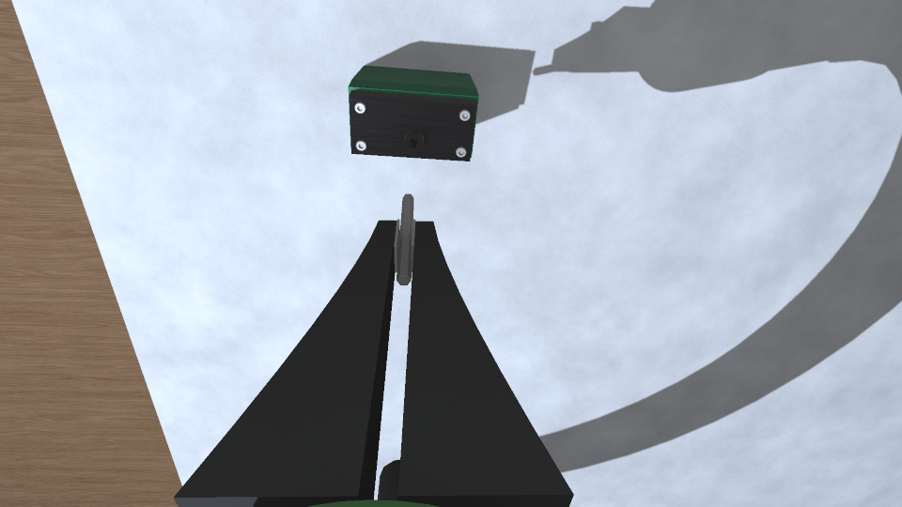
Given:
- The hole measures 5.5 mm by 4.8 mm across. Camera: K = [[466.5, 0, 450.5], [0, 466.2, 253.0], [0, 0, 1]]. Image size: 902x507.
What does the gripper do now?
Twist the grasped workpiece 2° clockwise, as seen from its tail end. Then slide it straight in.
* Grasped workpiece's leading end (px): [408, 197]
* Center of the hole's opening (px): [413, 143]
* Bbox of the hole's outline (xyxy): [408, 139, 418, 148]
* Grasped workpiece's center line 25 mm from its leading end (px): [406, 229]
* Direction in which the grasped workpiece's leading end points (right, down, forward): [-0.05, -0.57, 0.82]
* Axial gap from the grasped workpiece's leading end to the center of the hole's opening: 57.5 mm
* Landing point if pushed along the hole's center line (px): [413, 143]
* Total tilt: 1°
